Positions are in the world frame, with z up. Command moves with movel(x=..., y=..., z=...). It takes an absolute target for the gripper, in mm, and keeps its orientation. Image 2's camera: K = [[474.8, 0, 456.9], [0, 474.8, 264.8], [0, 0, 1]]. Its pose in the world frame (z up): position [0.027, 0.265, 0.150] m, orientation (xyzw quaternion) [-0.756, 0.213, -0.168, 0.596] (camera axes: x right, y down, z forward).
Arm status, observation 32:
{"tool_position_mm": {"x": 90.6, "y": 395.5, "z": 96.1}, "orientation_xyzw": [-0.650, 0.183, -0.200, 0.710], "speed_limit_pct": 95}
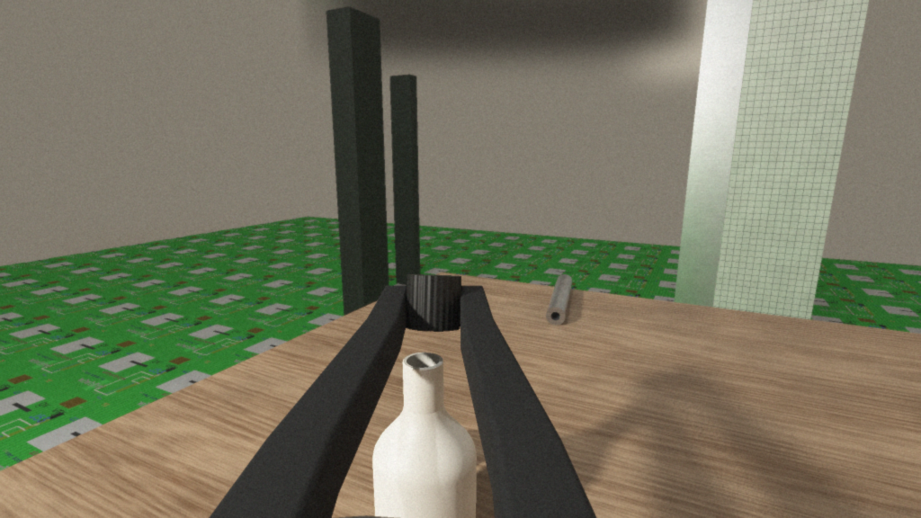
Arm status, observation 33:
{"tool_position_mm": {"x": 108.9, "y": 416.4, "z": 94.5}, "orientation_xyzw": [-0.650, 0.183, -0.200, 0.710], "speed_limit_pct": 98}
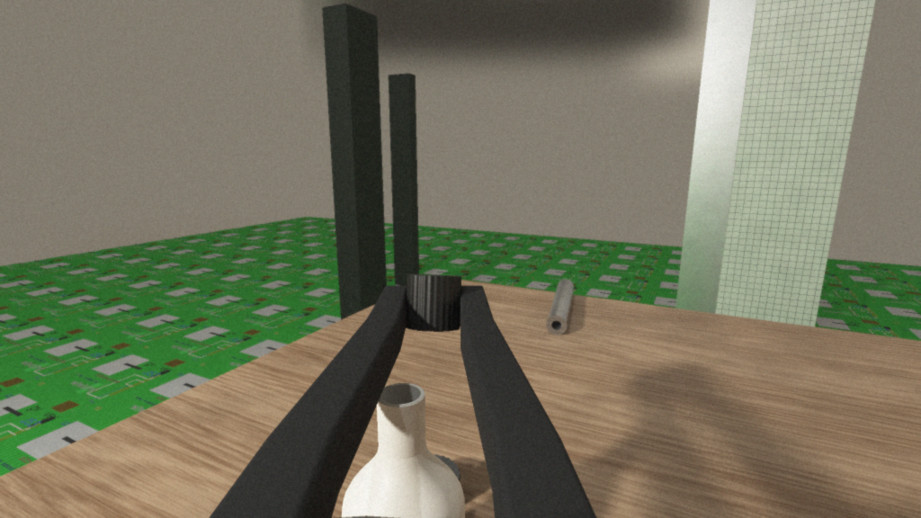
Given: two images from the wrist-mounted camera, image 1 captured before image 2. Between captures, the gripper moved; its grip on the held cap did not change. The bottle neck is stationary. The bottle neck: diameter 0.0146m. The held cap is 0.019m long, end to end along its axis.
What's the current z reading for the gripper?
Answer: 94.5
